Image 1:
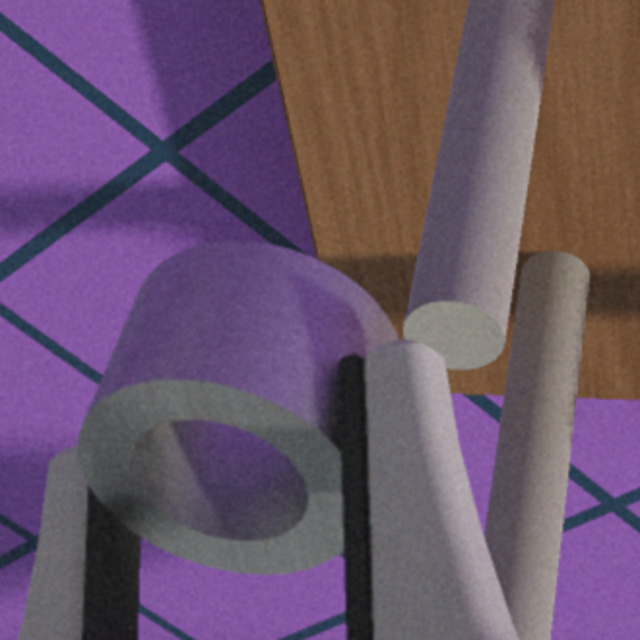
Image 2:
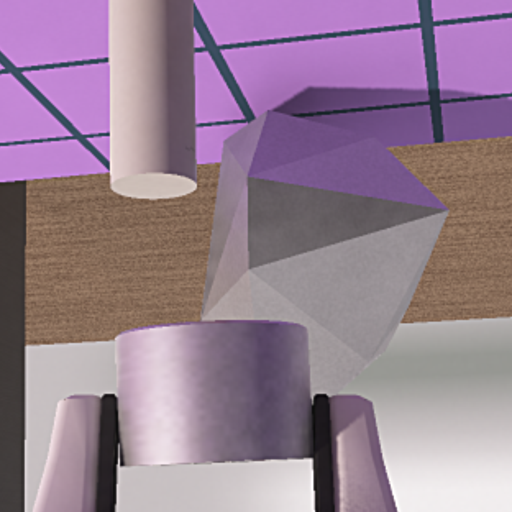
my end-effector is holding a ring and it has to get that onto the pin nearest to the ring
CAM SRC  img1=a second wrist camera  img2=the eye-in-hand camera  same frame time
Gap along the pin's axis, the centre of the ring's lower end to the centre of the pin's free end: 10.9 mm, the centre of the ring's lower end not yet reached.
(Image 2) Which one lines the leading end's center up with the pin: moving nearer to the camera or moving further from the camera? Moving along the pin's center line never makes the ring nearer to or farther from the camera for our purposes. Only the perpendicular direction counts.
nearer

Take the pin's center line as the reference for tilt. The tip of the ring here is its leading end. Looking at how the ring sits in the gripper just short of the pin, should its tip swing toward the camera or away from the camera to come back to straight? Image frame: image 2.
Its tip should swing 3° away from the camera.

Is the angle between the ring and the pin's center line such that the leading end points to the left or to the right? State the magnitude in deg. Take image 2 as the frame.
left, 1°
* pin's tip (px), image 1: [453, 336]
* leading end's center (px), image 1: [267, 340]
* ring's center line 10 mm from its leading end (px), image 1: [230, 447]
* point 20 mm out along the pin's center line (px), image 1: [417, 548]
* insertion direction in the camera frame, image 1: [0.21, -0.74, 0.64]
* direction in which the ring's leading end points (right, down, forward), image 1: [0.26, -0.70, 0.66]
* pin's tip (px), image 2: [153, 186]
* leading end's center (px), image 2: [211, 332]
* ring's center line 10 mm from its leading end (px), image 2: [215, 431]
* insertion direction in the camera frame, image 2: [-0.02, -0.99, 0.16]
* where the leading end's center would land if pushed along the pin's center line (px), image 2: [209, 227]
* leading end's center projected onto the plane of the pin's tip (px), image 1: [296, 232]

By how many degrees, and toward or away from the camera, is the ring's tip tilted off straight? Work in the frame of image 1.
2 degrees, away from the camera.

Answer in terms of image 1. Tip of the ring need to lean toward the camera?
Yes
